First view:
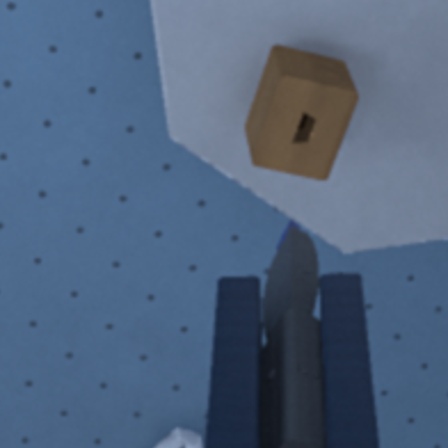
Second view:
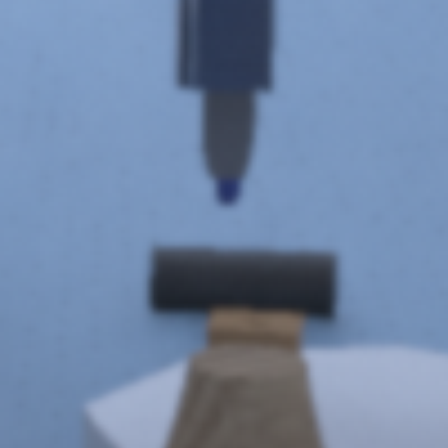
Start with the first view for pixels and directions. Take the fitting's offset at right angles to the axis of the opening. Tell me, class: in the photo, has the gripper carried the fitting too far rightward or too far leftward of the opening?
It has carried it too far leftward.
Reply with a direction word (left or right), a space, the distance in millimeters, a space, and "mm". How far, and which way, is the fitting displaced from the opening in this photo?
left 5.7 mm
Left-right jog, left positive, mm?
-5.7 mm
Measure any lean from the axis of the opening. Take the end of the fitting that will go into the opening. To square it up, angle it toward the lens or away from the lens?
Toward the lens
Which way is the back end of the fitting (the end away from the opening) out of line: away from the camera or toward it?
Toward it
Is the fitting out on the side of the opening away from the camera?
Yes
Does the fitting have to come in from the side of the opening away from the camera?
Yes
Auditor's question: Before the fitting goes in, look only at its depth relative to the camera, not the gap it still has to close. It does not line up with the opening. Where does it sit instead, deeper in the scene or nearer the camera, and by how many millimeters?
Deeper in the scene, 3.4 mm
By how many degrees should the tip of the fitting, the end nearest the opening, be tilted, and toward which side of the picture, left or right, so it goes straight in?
7° to the left
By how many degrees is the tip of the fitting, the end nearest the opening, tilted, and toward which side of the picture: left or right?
7° to the right
